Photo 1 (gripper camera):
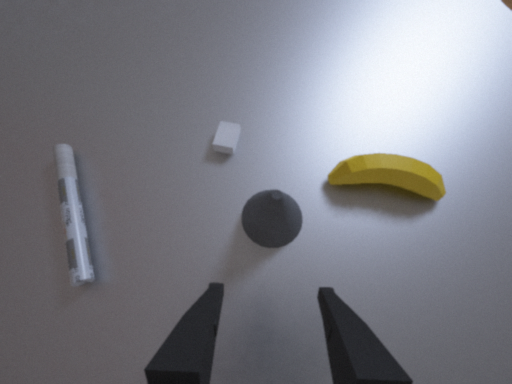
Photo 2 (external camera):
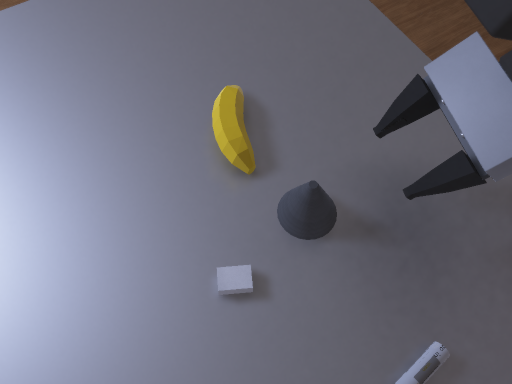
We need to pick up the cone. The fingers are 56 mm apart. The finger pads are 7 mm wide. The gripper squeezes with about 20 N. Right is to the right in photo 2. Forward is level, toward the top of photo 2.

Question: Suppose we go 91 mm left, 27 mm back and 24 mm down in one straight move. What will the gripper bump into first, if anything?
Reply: Nothing
